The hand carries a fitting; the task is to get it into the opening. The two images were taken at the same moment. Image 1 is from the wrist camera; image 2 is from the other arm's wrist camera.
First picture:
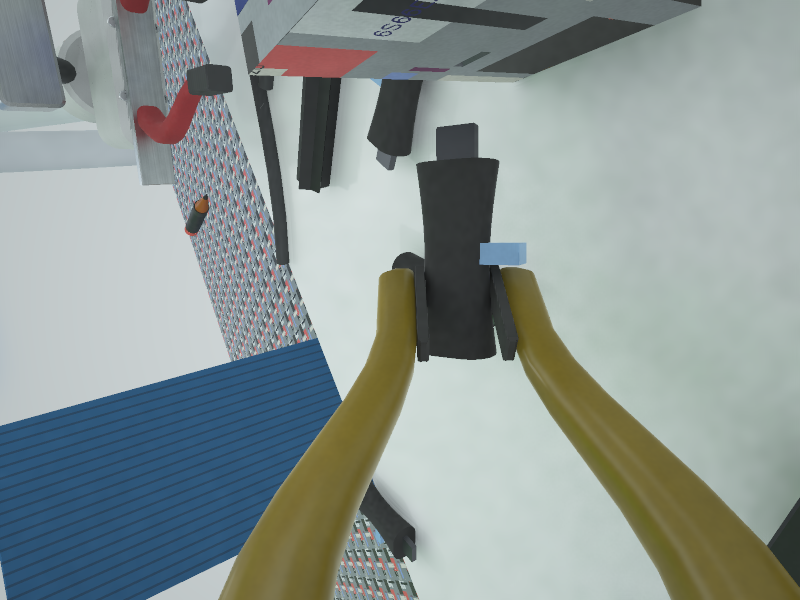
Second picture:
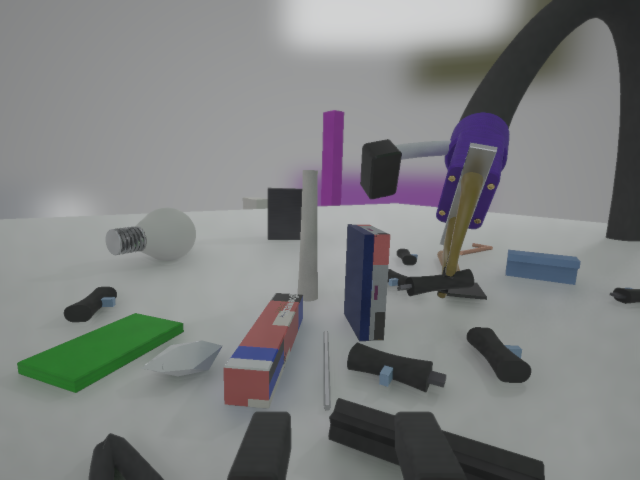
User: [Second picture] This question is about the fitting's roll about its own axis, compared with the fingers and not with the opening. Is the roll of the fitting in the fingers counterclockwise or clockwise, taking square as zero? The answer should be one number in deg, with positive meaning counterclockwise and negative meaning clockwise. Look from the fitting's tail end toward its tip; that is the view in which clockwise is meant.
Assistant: +28
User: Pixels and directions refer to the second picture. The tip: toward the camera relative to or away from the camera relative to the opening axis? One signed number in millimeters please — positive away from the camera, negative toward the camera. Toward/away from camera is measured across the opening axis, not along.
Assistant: -3.1
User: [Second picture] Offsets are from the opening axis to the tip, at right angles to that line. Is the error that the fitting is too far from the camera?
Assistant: No
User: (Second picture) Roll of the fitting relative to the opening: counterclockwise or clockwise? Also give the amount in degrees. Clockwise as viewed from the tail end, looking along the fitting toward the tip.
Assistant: clockwise, 29°
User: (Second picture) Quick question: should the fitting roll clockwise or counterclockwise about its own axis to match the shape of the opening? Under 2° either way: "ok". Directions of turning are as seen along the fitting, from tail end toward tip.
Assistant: counterclockwise
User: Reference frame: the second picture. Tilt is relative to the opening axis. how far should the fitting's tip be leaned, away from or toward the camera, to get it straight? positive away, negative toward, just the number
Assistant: -4°
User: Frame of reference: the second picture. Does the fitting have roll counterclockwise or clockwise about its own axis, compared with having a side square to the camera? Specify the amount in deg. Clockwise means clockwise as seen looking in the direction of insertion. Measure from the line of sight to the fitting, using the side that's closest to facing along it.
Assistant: Can't tell exactly from this view: probably between 21° clockwise and 15° counterclockwise. I'd look again from closer, or from another side.
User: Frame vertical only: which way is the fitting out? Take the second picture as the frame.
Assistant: Toward the top
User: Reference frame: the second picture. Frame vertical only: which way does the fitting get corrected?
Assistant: Toward the bottom
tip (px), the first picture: (457, 125)
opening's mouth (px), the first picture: (471, 59)
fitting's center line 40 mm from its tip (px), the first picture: (456, 330)
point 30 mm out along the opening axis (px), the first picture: (489, 219)
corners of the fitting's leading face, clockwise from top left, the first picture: (436, 127), (474, 122), (478, 124), (440, 129)
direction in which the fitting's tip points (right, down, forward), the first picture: [-0.01, -0.99, -0.14]
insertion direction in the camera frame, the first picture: [-0.14, -0.97, -0.18]
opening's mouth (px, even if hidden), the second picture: (379, 293)
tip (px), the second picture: (398, 288)
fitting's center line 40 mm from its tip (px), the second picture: (460, 279)
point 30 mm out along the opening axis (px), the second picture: (425, 292)
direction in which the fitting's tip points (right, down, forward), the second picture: [-0.99, 0.12, -0.09]
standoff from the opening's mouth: 11.5 mm
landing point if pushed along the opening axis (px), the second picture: (380, 288)
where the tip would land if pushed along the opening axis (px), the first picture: (449, 62)
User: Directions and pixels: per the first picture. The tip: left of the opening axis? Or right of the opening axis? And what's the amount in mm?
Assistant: left, 4.1 mm
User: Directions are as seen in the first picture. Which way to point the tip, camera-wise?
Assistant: Toward the camera.
